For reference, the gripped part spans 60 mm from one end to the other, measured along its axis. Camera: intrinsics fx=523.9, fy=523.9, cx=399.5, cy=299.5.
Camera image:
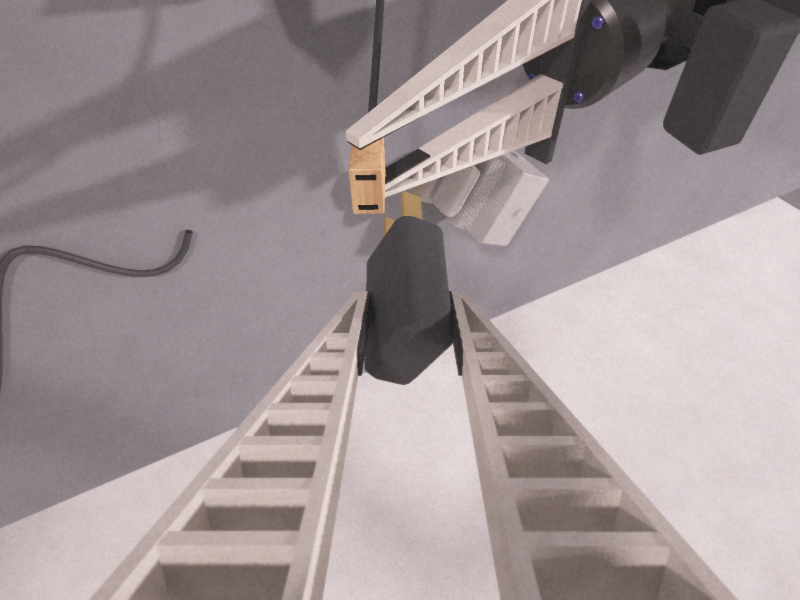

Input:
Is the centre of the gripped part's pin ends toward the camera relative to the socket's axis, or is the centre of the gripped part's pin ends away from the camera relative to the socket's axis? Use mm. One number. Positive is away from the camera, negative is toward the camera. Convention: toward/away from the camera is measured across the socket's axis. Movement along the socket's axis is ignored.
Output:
-0.8

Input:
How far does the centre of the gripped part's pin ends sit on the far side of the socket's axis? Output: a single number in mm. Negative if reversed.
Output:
-0.8

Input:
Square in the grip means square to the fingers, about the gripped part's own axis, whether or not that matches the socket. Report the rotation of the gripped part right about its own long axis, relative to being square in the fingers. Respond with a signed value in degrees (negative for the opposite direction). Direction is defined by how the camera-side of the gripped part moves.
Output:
28.5

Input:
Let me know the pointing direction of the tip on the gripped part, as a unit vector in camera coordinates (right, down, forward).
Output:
[-0.02, -0.79, 0.61]

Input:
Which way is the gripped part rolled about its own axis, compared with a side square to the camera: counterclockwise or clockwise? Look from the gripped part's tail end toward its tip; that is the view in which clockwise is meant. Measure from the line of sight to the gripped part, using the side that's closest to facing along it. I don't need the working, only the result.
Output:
Clockwise

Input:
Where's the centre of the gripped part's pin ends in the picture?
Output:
(401, 208)

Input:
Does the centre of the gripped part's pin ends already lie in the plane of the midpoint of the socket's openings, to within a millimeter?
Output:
No

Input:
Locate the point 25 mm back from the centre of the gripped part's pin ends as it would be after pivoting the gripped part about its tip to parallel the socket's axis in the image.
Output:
(402, 262)

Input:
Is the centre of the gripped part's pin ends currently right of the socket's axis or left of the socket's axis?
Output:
Right

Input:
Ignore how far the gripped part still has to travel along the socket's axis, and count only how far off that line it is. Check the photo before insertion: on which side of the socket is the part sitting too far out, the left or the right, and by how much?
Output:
The right, 11.9 mm

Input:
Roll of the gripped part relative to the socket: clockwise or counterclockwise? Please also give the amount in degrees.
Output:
28.4° clockwise

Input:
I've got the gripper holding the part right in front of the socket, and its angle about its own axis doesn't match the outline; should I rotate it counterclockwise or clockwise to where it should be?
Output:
Rotate it 28.4° counterclockwise.

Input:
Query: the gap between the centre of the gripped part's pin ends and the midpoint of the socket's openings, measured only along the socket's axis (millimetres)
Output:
8.4

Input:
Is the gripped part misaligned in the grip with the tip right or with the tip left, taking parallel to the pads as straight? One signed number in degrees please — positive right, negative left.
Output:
-1.7

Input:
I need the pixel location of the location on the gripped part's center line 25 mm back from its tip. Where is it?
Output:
(404, 264)

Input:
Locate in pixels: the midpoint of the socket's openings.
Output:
(367, 192)

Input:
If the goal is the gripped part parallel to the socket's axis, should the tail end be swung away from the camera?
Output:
No

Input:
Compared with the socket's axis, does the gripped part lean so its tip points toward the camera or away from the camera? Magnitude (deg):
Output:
2.4° toward
